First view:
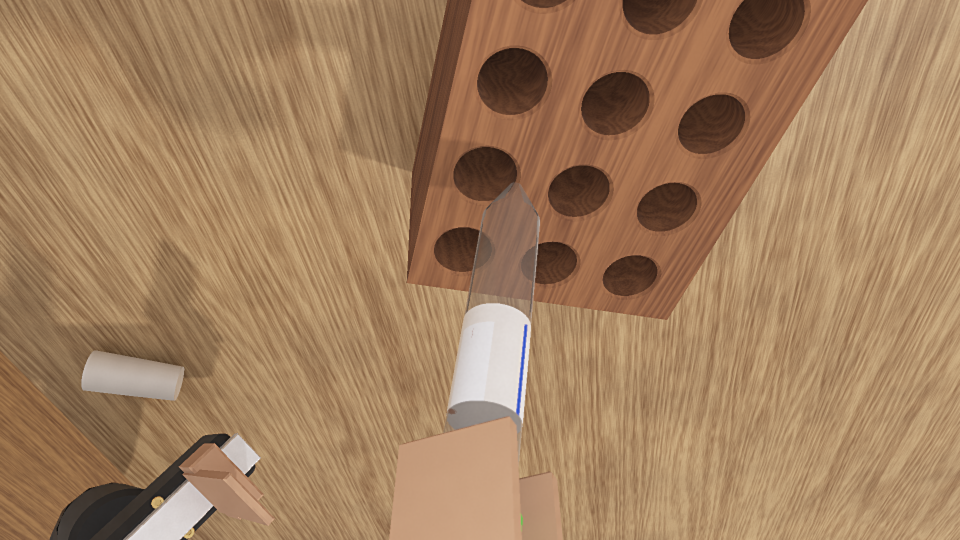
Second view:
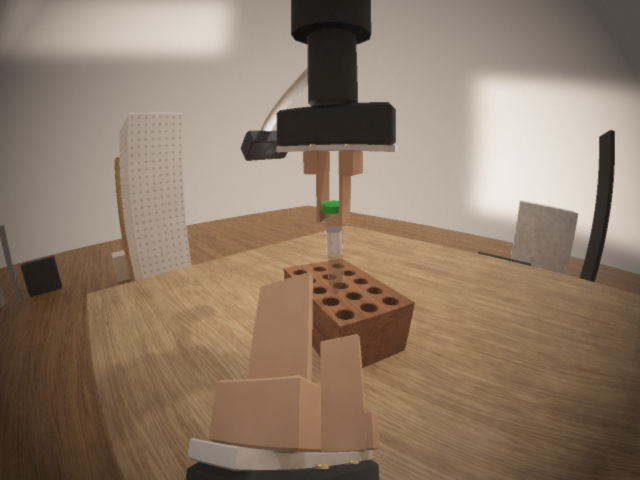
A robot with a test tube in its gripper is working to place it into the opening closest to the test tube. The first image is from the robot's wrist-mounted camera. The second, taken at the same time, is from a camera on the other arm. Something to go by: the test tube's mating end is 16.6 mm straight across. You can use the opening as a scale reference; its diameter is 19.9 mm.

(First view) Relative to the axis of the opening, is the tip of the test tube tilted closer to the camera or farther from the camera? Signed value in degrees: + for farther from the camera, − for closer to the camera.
-4
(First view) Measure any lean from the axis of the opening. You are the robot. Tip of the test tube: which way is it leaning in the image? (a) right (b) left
a
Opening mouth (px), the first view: (485, 176)
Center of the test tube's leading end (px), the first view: (515, 187)
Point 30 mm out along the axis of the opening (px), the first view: (492, 237)
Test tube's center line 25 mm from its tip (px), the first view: (507, 245)
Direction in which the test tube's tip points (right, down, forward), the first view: [0.12, -0.73, 0.67]
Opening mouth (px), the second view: (330, 301)
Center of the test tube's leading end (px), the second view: (336, 292)
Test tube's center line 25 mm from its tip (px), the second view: (335, 274)
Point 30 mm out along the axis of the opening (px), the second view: (331, 277)
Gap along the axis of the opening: 8 mm
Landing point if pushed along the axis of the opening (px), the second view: (336, 298)
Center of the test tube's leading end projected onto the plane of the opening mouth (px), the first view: (513, 174)
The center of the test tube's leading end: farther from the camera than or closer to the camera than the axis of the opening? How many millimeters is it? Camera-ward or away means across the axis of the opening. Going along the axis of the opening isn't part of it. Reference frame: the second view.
6 mm farther
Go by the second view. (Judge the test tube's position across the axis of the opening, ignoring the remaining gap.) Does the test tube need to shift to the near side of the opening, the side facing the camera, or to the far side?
near
